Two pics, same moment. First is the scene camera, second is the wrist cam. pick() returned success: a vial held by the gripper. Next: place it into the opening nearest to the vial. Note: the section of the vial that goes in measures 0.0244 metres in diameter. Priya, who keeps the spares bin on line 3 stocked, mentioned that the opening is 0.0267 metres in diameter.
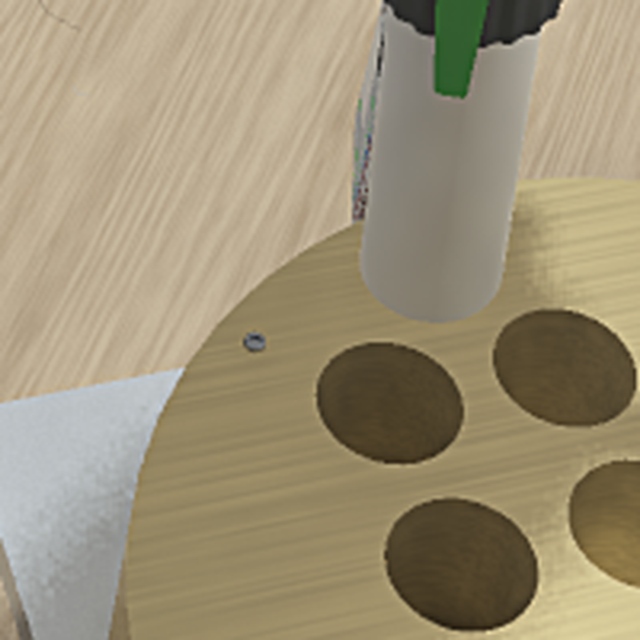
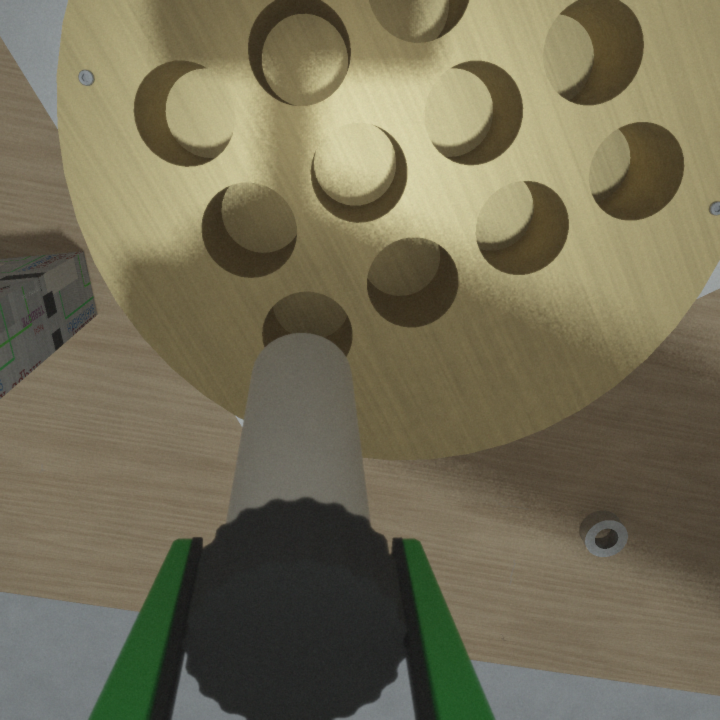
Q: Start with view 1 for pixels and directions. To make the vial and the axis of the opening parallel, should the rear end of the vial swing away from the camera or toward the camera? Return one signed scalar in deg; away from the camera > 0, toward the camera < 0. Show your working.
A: If it were straight, the vial would be seen about 41° from end-on
It's seen about 39° from end-on
Its rear end leans 41 - 39 = 2° toward the camera, so its tip points away from the camera
Final answer: 2
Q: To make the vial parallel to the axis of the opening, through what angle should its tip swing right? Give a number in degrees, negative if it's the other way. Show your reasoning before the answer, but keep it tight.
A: Tip at (430, 268)
30 mm back along its center line: (446, 153)
If it were straight, that would be at (461, 151)
The difference has a component of 14.5 px left
At about 6.12 px/mm, that's 14.5 / 6.12 = 2.4 mm
Its rear end leans asin(2.4 / 30) = 5° that way, so its tip points right
Final answer: -5
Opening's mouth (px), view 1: (389, 402)
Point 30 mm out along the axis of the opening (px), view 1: (418, 295)
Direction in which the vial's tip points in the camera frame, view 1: [-0.04, 0.75, 0.66]
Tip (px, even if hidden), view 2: (302, 377)
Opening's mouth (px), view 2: (307, 335)
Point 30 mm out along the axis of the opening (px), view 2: (303, 370)
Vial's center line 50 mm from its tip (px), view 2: (299, 495)
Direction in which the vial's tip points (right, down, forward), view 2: [-0.06, -0.41, 0.91]
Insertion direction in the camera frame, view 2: [-0.04, -0.33, 0.94]
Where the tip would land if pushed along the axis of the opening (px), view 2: (307, 332)
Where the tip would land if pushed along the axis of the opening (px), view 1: (395, 403)
